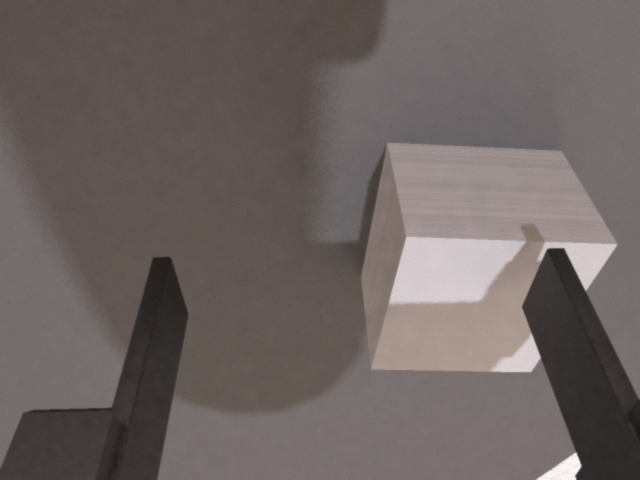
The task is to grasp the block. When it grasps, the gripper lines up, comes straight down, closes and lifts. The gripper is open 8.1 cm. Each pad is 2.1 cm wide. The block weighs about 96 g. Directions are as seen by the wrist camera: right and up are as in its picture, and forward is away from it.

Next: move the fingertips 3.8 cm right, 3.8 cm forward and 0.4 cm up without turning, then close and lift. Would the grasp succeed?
Yes

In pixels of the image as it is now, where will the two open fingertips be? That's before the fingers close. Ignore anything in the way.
[339, 262] and [606, 256]

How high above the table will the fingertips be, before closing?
1.5 cm
